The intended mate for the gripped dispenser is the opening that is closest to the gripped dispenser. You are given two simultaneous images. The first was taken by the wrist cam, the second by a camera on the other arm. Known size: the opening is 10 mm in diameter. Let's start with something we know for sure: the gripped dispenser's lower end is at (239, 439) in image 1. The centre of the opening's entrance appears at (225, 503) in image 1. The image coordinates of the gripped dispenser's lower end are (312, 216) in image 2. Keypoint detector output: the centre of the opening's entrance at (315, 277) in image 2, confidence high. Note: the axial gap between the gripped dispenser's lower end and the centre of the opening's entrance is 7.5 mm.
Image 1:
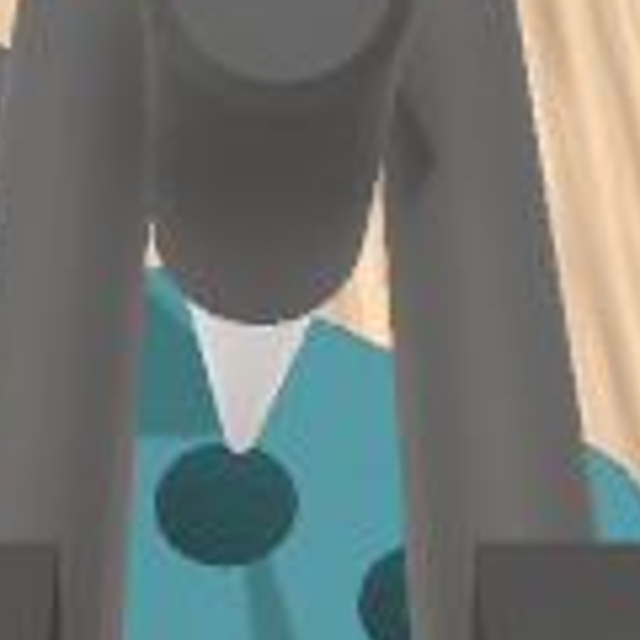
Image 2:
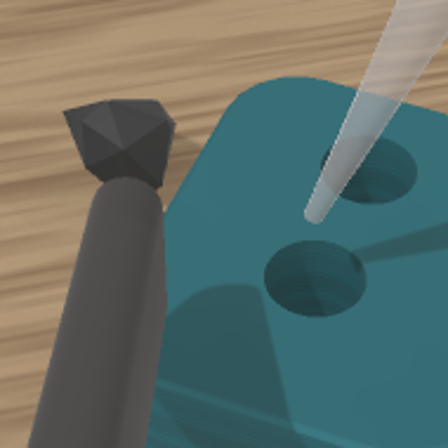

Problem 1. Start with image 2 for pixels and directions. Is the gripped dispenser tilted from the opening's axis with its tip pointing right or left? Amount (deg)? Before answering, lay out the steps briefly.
Tip at (312, 216)
20 mm back along its center line: (400, 57)
If it were straight, that would be at (323, 56)
The difference has a component of 77.9 px right
At about 11.57 px/mm, that's 77.9 / 11.57 = 6.7 mm
Its rear end leans asin(6.7 / 20) = 20° that way, so its tip points left
So: left, 20°
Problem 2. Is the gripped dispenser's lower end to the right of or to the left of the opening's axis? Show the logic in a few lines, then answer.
Tip at (312, 216), opening at (315, 277)
Gap along the axis ≈ 7.5 mm
Pushed straight in, it lands at (309, 270)
Its miss has a component of 6.4 px left
Scale that way ≈ 10.33 px/mm
Offset = 6.4 / 10.33 = 0.6 mm
So: left
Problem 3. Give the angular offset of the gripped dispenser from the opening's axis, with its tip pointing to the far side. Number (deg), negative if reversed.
-6
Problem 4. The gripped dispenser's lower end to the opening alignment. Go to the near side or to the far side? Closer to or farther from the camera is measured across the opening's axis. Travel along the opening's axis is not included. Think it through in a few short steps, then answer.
Image 2: tip at (312, 216), opening at (315, 277)
Image 1: tip at (239, 439), opening at (225, 503)
Let g be the gap along the axis, d the offset away from image 2's camera, and s the offset to the right in image 2
s ≈ -0.6 mm
In image 2 it looks 5.7 mm out along the axis: 0.66 g + 0.75 d = 5.7
In image 1 it looks 1.0 mm across the axis (right is positive): 0.97 d - 0.24 s = 1.0
Solving: g = 7.6 mm, d = 0.9 mm
So: near side
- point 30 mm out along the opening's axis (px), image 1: (221, 249)
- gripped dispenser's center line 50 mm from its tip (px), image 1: (256, 244)
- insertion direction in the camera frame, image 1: [0.00, 0.64, 0.77]
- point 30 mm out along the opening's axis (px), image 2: (331, 42)
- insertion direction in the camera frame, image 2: [-0.05, 0.69, 0.72]
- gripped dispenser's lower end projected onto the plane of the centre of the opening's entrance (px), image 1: (240, 498)
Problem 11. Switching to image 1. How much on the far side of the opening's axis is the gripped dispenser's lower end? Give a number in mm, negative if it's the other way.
0.4
